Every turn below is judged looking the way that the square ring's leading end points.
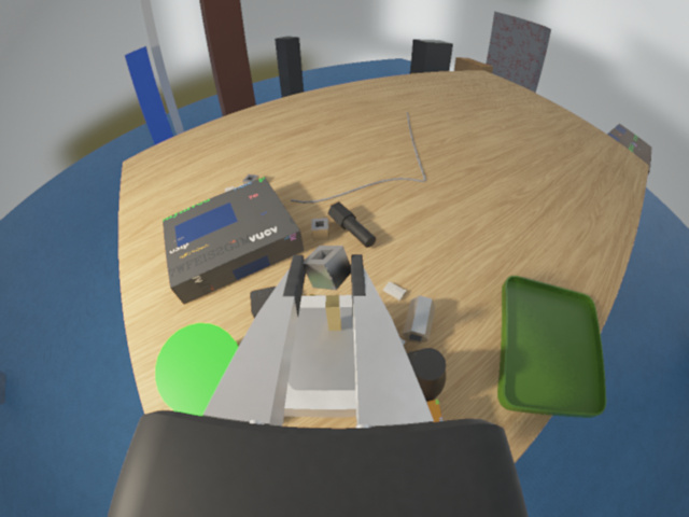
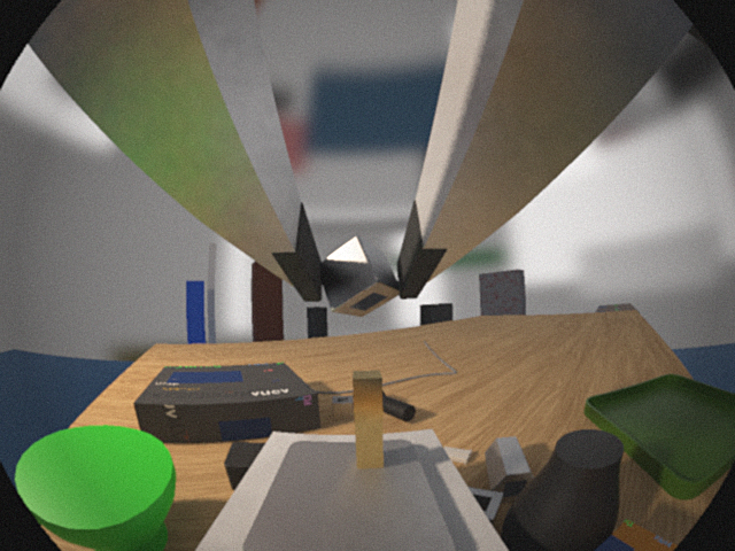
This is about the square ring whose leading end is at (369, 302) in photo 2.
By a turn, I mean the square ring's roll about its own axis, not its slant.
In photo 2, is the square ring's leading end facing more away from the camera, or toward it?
Toward
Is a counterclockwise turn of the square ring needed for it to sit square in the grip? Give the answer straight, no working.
Yes
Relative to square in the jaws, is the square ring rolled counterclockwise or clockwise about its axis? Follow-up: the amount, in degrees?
Clockwise, 34°
